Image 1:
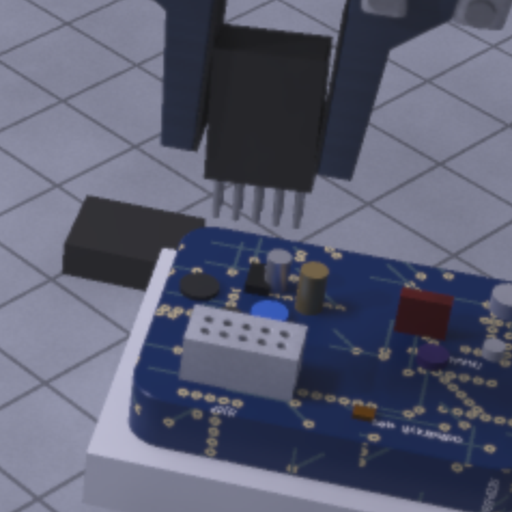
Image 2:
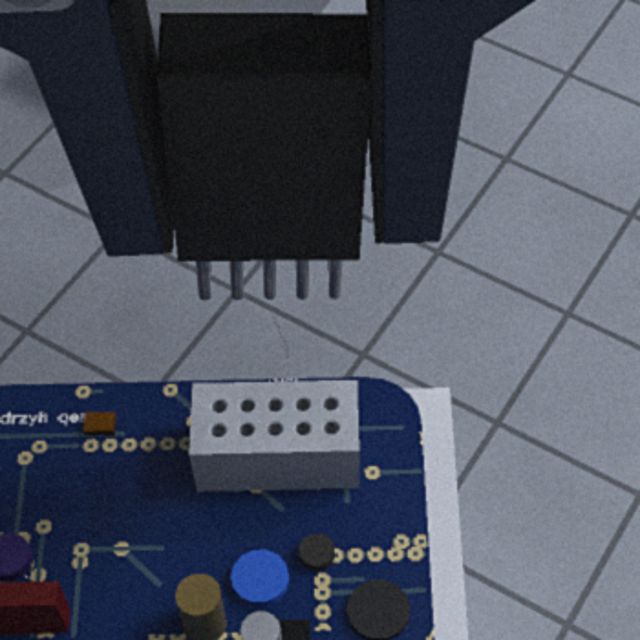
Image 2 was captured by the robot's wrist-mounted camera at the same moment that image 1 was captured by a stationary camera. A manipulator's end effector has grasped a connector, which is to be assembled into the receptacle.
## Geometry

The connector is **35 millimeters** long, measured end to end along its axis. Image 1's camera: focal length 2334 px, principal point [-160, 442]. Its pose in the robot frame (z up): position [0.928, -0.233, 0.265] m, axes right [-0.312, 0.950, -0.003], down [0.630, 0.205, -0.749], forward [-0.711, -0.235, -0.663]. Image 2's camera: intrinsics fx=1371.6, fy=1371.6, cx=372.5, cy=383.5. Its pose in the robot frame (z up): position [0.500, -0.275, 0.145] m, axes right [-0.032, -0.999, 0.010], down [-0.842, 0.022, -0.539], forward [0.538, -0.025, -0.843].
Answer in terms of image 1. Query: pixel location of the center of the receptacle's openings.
[245, 332]
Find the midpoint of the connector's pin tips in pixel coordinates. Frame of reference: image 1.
[257, 215]
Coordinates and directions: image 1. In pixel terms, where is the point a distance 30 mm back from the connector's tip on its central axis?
[270, 67]
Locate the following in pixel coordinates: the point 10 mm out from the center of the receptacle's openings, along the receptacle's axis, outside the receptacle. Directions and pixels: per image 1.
[252, 288]
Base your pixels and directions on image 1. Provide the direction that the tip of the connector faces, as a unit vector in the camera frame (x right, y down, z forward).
[0.04, 0.76, 0.65]
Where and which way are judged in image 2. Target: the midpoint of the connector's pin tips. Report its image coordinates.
[269, 281]
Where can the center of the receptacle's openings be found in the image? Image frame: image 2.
[274, 416]
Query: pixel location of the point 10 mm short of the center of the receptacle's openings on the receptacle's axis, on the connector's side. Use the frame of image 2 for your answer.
[270, 372]
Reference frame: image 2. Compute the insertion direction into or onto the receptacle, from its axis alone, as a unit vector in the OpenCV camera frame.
[-0.01, 0.54, 0.84]
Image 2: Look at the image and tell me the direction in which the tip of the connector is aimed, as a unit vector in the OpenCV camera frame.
[-0.05, 0.54, 0.84]
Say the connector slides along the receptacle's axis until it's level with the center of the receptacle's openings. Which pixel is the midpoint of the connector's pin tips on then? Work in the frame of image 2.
[281, 409]
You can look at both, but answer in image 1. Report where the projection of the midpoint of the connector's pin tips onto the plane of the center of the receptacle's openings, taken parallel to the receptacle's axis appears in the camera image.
[240, 334]
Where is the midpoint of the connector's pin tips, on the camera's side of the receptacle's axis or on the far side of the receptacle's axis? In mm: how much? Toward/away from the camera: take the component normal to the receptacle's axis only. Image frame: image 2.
Far side, 1 mm
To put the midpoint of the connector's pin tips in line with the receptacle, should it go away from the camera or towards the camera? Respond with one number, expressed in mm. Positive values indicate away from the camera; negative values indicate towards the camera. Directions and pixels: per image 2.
-1
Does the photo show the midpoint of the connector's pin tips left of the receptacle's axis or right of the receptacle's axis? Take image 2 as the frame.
Right
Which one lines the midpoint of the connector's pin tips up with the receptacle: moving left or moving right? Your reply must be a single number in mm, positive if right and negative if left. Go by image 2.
-1
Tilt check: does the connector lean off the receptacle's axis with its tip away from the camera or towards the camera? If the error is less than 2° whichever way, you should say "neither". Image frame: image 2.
neither
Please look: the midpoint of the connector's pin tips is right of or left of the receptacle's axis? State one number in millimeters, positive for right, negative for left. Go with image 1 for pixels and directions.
-1
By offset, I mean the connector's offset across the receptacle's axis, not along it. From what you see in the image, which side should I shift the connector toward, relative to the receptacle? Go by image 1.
The right
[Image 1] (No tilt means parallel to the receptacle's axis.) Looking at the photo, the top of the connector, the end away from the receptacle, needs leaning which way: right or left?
right
